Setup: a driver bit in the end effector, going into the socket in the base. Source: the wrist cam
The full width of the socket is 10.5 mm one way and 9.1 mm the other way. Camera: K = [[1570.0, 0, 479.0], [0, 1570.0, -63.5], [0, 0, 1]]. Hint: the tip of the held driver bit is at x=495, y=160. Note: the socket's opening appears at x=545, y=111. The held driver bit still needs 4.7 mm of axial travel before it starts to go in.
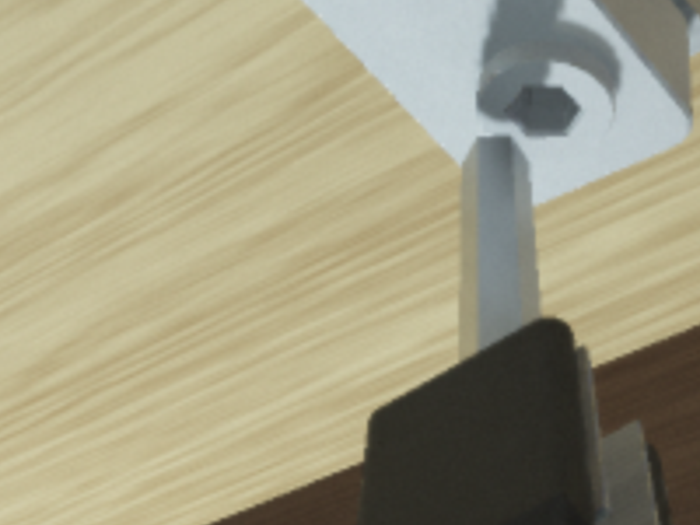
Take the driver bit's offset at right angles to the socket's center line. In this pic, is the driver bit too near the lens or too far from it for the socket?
Too far
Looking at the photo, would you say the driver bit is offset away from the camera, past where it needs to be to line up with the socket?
Yes
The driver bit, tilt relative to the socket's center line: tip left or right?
Left
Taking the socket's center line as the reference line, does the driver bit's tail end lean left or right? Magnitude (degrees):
Right, 3.4°
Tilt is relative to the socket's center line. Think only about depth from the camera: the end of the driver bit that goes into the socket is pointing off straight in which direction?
Away from the camera
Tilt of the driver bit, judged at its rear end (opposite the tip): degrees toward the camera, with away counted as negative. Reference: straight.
20.6°
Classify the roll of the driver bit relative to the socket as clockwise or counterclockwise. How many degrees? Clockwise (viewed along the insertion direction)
Clockwise, 2.0°
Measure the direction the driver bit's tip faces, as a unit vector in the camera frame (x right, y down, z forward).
[0.00, -0.29, 0.96]
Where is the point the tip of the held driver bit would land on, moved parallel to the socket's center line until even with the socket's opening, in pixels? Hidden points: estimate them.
x=497, y=138
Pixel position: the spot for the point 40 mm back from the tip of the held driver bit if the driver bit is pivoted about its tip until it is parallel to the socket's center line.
x=474, y=392
